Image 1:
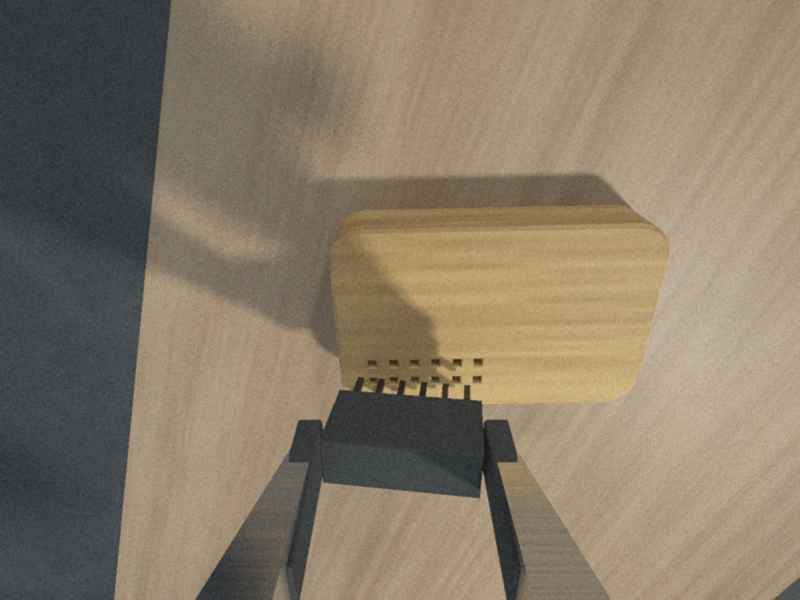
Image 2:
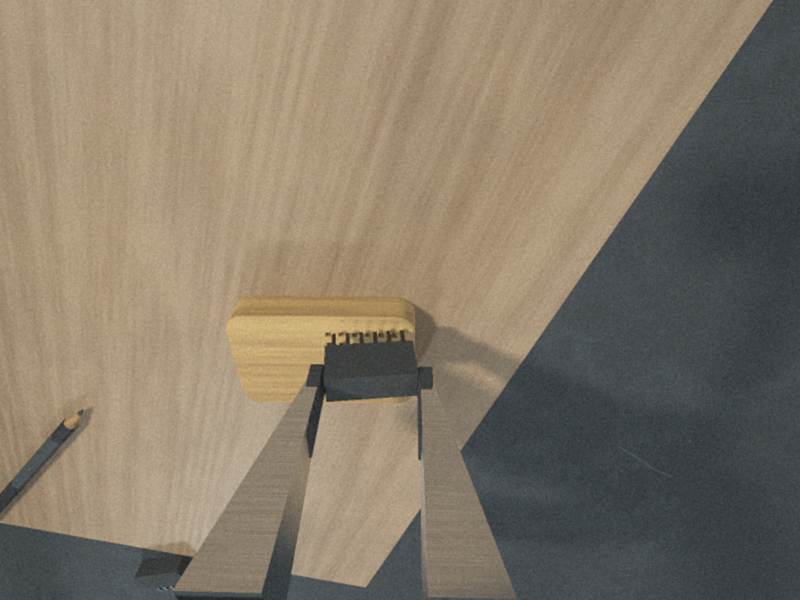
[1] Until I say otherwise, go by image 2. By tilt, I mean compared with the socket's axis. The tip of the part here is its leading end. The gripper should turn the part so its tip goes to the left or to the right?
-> So the tip goes to the right.
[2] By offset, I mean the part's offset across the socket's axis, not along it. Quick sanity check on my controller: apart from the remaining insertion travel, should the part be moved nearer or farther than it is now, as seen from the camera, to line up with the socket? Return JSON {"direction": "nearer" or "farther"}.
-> {"direction": "farther"}
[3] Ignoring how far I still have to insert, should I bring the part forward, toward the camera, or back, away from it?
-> I should bring it back.
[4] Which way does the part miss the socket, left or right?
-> right
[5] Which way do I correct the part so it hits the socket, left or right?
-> left
